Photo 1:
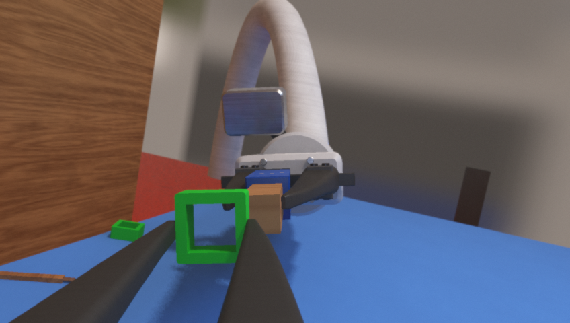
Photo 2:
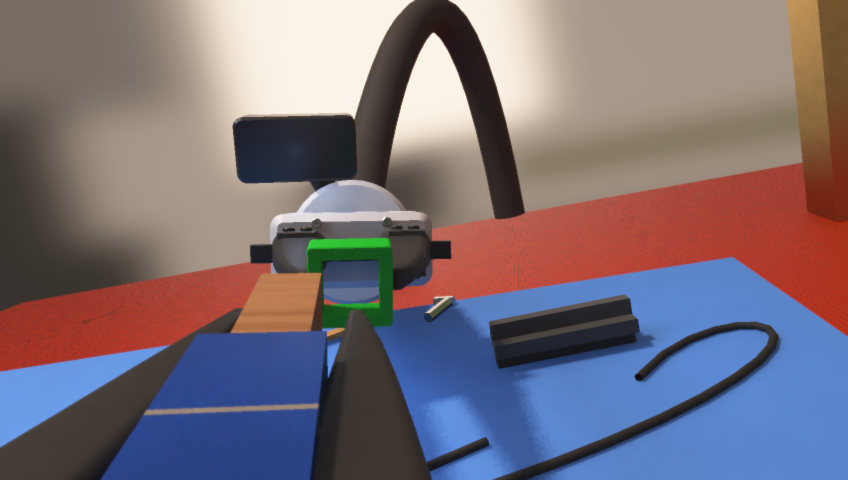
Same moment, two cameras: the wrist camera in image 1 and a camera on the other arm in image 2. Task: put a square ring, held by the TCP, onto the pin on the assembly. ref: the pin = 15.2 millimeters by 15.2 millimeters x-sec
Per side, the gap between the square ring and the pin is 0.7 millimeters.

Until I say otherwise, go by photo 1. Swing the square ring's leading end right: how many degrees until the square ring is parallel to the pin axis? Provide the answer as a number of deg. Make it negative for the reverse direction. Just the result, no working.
0

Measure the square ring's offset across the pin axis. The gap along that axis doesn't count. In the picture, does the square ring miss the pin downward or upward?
It misses downward in the picture.

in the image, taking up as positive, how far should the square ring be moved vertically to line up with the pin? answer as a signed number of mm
+1.0 mm

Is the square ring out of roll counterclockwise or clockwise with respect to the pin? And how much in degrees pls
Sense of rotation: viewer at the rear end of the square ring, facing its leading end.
Clockwise, 1°

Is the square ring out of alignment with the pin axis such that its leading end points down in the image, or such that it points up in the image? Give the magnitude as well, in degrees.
0°

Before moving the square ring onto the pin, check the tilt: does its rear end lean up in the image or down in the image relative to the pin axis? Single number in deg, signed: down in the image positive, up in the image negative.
0
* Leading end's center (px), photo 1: (216, 222)
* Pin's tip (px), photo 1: (260, 214)
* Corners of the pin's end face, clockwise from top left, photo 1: (240, 195), (279, 194), (280, 233), (242, 234)
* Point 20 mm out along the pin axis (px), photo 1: (256, 224)
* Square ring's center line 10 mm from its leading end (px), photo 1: (211, 227)
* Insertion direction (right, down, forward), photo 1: [0.02, -0.03, 1.00]
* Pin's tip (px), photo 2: (292, 301)
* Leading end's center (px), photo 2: (350, 288)
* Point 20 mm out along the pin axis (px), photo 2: (299, 279)
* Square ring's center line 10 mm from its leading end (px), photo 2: (350, 278)
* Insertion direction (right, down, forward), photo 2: [0.11, 0.23, -0.97]
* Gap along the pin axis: 11.9 mm
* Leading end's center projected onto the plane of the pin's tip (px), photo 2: (350, 301)
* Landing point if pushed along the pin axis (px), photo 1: (222, 216)
